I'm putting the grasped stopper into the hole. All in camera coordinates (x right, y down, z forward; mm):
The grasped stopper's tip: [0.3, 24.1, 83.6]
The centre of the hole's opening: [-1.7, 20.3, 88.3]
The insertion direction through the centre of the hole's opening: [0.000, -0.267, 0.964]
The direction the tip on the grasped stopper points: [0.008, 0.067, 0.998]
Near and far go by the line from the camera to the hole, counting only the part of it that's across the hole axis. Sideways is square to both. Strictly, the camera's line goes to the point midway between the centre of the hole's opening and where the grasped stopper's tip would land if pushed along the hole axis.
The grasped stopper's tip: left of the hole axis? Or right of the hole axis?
Right

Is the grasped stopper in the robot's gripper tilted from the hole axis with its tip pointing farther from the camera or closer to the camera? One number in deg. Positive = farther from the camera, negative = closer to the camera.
19

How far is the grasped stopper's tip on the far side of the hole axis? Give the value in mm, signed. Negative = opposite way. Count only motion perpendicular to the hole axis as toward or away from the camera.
2

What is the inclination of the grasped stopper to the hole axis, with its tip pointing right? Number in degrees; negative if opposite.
1
